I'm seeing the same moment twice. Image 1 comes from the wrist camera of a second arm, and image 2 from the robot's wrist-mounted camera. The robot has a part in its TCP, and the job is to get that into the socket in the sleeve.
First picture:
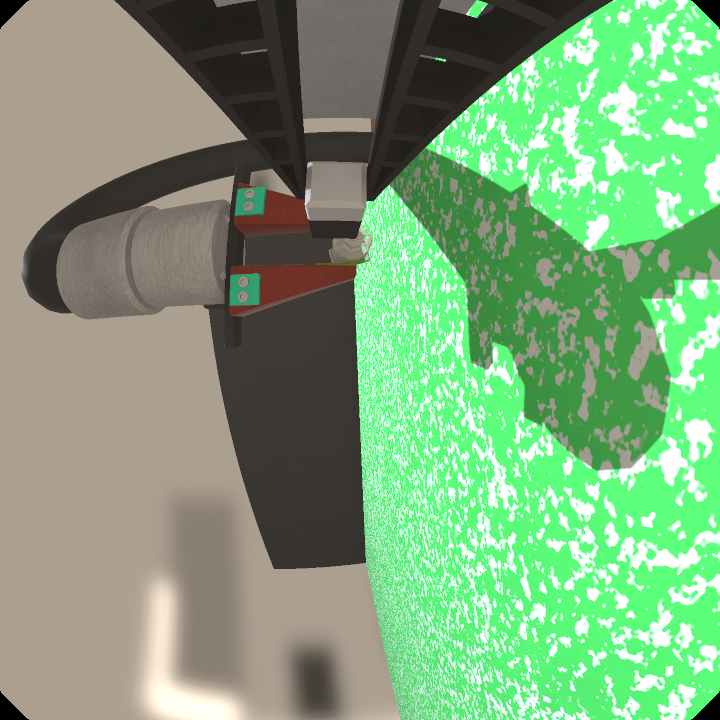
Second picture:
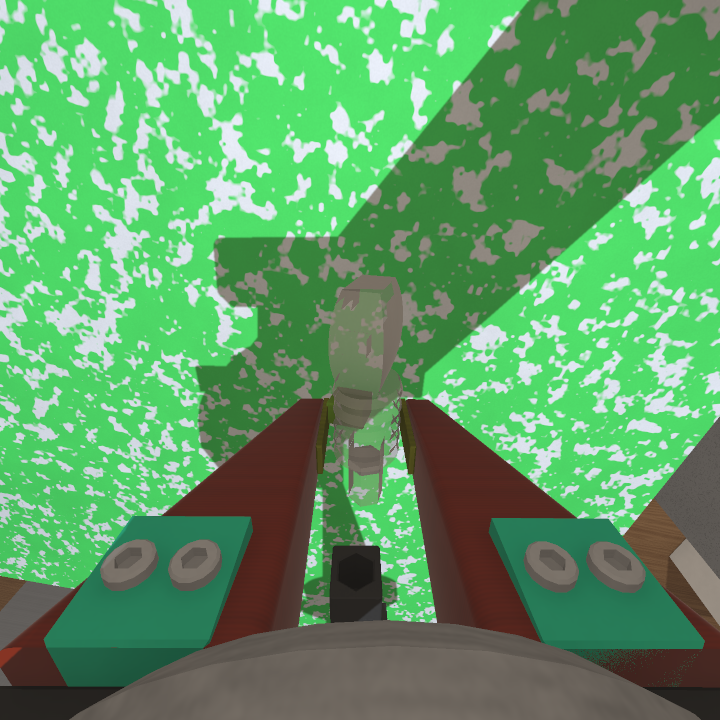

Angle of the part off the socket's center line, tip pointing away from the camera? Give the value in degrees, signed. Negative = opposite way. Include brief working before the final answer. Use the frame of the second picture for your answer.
Tip at [365, 494]
50 mm back along its center line: [368, 353]
If it were straight, that would be at [368, 353]
The difference has a component of 0.0 px towards the camera
At about 1.57 px/mm, that's 0.0 / 1.57 = 0.0 mm
Its back end leans asin(0.0 / 50) = 0° that way
Answer: 0
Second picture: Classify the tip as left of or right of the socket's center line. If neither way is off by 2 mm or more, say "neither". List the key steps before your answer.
Tip at [365, 494], socket at [356, 569]
Gap along the axis ≈ 22.7 mm
Pushed straight in, it lands at [364, 542]
Its miss has a component of 7.5 px right
Scale that way ≈ 2.96 px/mm
Offset = 7.5 / 2.96 = 2.5 mm
Answer: right
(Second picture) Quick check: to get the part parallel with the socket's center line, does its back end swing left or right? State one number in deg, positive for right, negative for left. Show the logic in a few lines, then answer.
Tip at [365, 494]
50 mm back along its center line: [368, 353]
If it were straight, that would be at [368, 353]
The difference has a component of 0.0 px left
At about 3.78 px/mm, that's 0.0 / 3.78 = 0.0 mm
Its back end leans asin(0.0 / 50) = 0° that way
Answer: 0
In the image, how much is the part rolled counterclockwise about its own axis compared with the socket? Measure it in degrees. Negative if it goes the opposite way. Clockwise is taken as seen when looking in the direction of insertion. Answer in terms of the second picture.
-17
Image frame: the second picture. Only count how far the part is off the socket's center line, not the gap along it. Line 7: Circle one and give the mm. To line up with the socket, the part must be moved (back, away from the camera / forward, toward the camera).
Forward, toward the camera, 10.1 mm
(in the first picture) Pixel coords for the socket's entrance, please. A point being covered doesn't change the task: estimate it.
[335, 219]
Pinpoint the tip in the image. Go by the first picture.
[355, 230]
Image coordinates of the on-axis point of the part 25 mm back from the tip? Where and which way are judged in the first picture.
[352, 243]
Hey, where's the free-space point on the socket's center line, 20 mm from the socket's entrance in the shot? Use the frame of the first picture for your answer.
[334, 233]
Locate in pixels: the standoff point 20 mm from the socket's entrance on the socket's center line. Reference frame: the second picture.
[356, 526]
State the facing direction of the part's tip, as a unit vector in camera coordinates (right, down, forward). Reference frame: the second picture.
[-0.01, 0.90, 0.43]
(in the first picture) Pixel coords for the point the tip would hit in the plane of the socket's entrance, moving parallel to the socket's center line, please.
[359, 214]
